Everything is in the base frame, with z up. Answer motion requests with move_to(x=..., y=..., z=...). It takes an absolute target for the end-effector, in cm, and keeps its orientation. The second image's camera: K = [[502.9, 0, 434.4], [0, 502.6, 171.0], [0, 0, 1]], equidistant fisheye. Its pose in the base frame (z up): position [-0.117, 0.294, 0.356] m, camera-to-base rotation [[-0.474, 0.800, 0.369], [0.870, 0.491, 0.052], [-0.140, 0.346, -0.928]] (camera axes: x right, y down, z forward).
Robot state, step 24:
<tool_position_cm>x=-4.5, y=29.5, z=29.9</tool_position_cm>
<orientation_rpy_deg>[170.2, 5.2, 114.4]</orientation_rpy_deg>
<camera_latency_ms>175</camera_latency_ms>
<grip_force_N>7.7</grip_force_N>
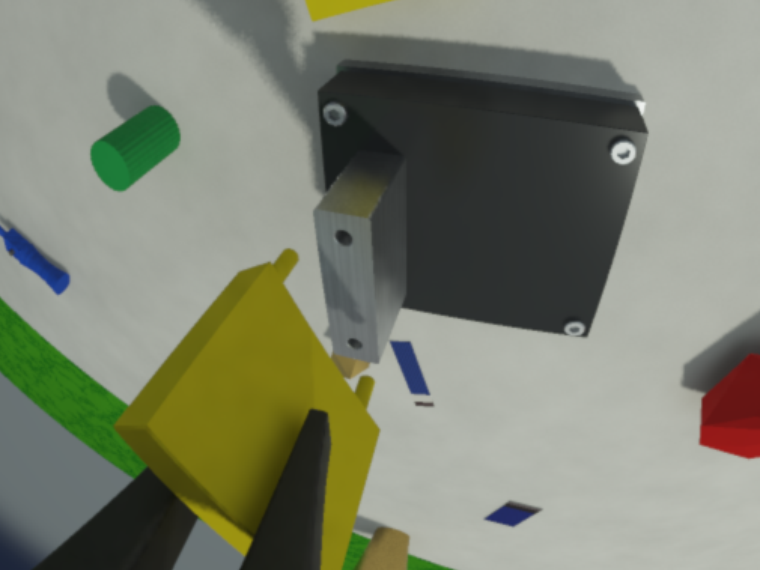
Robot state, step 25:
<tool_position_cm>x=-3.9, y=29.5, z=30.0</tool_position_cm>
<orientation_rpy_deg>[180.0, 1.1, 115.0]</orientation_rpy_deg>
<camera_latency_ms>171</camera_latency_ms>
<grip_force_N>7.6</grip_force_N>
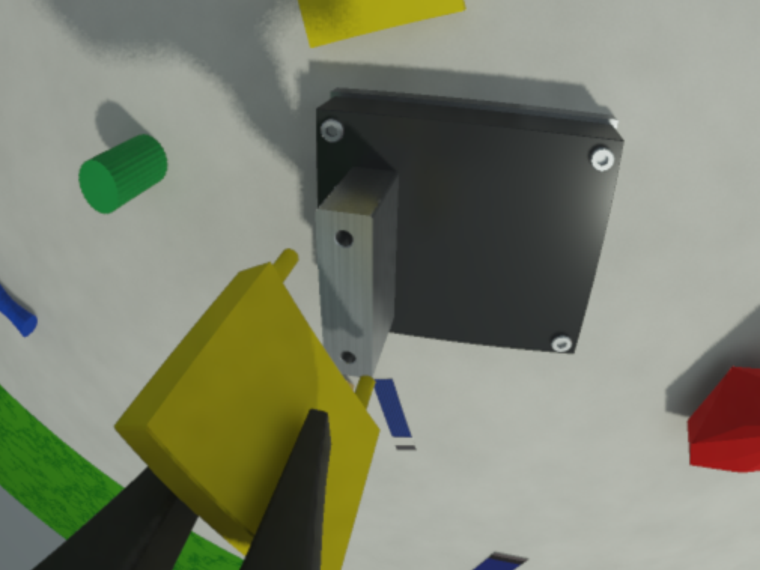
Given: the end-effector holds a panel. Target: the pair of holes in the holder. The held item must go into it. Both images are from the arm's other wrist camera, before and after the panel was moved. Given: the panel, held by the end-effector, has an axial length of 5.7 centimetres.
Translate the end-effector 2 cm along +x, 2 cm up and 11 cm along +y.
move_to(x=-1.9, y=40.5, z=32.0)
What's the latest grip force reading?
7.6 N
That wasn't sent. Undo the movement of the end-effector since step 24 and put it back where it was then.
move_to(x=-4.5, y=29.5, z=29.9)
